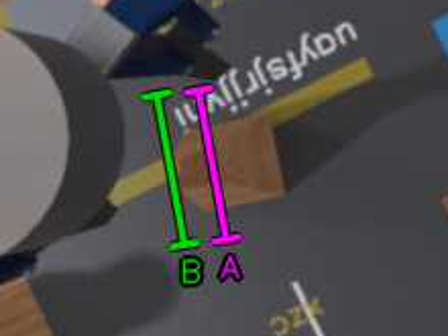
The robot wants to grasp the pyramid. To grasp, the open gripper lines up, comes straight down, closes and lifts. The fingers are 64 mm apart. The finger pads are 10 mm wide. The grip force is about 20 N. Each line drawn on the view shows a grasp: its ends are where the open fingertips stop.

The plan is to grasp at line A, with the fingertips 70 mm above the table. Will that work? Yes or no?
Yes
